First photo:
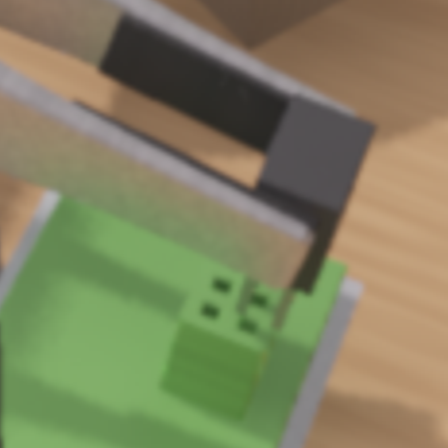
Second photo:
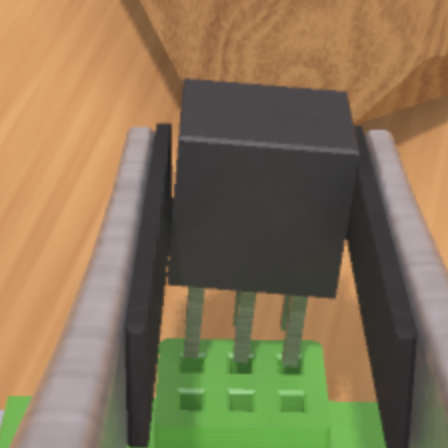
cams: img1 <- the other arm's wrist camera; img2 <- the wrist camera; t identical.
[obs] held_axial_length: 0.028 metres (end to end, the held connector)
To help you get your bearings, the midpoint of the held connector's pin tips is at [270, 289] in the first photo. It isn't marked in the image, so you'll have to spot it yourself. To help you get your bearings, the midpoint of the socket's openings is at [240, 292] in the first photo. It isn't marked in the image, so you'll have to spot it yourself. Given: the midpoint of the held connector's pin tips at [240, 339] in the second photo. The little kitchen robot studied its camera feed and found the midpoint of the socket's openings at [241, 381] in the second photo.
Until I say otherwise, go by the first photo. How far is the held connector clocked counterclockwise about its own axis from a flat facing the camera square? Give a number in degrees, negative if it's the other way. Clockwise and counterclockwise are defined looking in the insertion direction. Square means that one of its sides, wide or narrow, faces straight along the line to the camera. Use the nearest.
-3
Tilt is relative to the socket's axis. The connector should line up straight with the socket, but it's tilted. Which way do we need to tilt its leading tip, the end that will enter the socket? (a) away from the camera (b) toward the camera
b
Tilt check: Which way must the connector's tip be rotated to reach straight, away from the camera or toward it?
The tip must be rotated 4° toward the camera.
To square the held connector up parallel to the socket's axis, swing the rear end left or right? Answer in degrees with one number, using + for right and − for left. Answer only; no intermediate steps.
0
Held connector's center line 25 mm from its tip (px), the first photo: [313, 163]
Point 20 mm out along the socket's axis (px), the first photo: [276, 184]
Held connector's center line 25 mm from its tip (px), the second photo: [264, 135]
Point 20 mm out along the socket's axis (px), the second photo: [244, 221]
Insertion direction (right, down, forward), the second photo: [0.00, 0.91, 0.42]
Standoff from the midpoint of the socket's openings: 2.3 mm
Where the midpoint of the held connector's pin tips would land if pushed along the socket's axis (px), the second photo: [239, 356]
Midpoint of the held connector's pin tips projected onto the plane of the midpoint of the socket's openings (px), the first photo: [266, 301]
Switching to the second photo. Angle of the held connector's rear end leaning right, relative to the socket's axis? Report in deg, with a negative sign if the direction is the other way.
4
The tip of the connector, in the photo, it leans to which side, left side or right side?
left
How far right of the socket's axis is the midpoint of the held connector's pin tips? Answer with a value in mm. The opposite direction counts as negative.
-0.2
